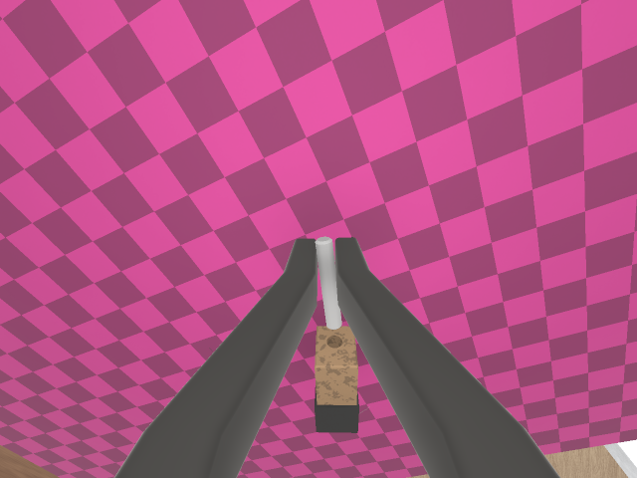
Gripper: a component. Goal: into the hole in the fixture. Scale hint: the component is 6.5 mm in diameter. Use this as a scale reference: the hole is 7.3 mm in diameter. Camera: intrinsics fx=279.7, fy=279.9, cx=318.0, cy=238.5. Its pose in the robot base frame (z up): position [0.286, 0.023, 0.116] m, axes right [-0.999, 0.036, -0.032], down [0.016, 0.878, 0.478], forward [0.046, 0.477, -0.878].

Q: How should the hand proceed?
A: Swing the component's rear end 5.4 deg to the right and 7.6 deg nearer to the camera, pivoting on its tip. Move the component 5.1 mm further from the camera. Then guide it straight in.
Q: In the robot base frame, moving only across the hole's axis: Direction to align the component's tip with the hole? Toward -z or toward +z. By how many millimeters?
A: -z, 5.1 mm
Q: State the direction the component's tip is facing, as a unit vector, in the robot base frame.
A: [-0.09, 0.99, 0.13]
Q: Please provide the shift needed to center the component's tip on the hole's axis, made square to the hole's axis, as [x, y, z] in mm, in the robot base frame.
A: [0.0, 0.0, -5.1]
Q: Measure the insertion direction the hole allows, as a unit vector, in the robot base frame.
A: [0.00, 1.00, 0.00]
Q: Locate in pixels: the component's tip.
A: (334,325)
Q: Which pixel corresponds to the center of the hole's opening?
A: (334,341)
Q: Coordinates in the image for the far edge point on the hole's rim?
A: (334,335)
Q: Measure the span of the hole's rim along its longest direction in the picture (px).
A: 16 px
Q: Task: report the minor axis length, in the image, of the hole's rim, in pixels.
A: 12 px
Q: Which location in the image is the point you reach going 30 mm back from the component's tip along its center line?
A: (326,261)
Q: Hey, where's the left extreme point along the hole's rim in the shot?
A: (326,341)
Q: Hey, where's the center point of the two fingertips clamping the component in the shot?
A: (326,255)
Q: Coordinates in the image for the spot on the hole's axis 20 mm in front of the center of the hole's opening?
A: (334,308)
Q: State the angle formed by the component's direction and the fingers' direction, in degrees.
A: 97.1 deg
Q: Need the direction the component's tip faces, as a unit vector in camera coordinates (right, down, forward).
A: [0.12, 0.93, 0.35]
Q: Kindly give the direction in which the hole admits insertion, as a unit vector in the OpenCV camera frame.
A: [0.04, 0.88, 0.48]
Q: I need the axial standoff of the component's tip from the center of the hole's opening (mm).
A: 15.2 mm
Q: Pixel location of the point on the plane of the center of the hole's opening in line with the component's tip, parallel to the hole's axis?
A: (334,350)
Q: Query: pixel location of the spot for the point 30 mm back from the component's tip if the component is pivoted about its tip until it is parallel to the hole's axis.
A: (333,266)
